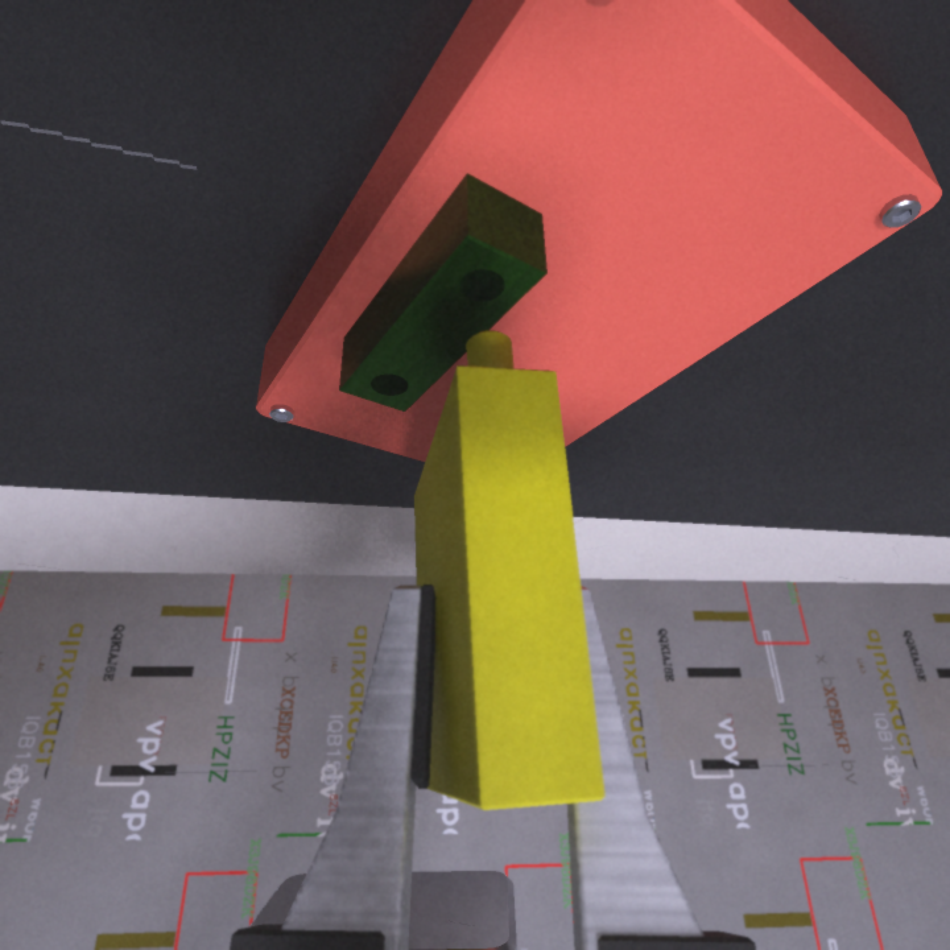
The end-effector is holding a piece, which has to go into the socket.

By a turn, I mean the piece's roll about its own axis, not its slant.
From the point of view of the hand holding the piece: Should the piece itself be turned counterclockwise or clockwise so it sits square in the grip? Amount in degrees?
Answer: counterclockwise, 13°
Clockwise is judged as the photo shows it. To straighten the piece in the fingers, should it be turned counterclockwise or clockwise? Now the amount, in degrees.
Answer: counterclockwise, 13°
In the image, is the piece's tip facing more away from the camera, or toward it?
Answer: away
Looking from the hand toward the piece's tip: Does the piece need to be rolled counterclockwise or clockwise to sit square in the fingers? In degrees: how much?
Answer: counterclockwise, 13°
